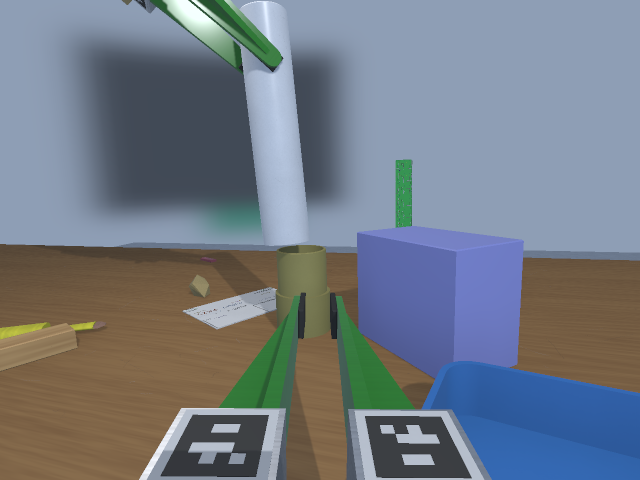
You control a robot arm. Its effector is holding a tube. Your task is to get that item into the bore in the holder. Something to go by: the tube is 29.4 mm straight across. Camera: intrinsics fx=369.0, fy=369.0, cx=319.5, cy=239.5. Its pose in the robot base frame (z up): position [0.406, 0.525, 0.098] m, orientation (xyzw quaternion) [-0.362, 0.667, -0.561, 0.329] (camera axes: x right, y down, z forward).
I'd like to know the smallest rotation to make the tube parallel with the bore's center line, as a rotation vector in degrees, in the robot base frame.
[2, -4, 0]
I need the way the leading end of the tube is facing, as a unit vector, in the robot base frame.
[-0.06, -0.04, -1.00]
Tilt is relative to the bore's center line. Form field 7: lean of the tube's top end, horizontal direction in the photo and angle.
Left, 4°
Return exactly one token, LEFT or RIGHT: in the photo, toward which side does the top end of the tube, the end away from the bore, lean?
LEFT
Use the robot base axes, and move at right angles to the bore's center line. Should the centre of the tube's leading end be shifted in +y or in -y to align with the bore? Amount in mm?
12.1 mm -y
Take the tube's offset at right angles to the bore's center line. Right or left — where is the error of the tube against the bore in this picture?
Left
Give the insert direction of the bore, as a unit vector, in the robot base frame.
[0.00, 0.00, -1.00]
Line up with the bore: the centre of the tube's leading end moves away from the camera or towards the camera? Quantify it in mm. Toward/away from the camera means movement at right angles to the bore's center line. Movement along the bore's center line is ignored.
Can't tell exactly from this view: somewhere between 7.0 mm away and 23.0 mm away. I'd look again from closer, or from another side.
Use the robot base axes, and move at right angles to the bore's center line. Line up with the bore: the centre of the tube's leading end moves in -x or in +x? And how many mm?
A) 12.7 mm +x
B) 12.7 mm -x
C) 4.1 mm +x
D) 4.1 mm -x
C
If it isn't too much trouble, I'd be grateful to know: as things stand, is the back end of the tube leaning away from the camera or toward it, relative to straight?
Away
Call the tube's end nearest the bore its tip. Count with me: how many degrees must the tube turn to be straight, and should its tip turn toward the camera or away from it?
2 degrees, away from the camera.
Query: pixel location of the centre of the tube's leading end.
[287, 241]
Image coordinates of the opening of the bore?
[301, 248]
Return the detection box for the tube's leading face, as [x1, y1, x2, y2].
[263, 238, 309, 245]
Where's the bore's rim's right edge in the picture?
[323, 247]
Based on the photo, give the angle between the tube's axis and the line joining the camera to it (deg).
83
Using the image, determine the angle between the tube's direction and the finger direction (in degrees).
47
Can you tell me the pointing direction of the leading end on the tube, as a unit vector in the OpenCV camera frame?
[0.10, 0.99, 0.12]
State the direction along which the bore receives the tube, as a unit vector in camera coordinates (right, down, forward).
[0.03, 0.99, 0.15]
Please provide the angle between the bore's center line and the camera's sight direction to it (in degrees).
80
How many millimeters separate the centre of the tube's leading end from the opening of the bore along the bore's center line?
6.6 mm
